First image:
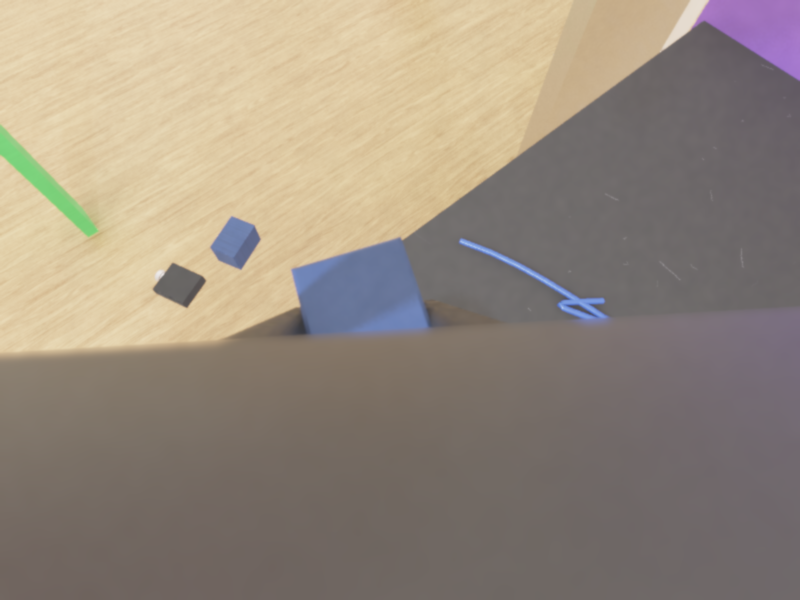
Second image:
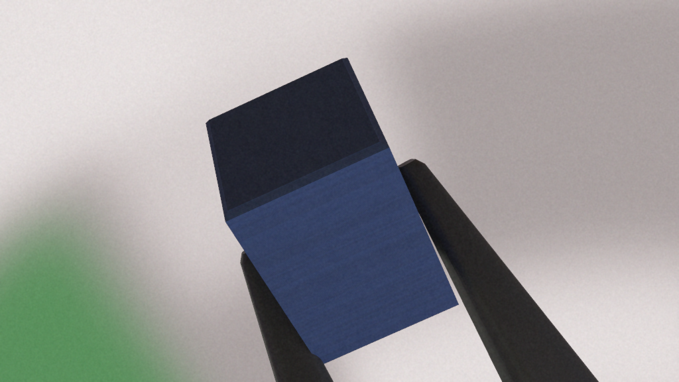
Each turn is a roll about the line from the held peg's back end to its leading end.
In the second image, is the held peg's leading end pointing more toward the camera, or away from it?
toward

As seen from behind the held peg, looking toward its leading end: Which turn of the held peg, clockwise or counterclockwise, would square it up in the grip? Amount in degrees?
clockwise, 13 degrees

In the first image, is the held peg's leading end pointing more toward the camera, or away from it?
away
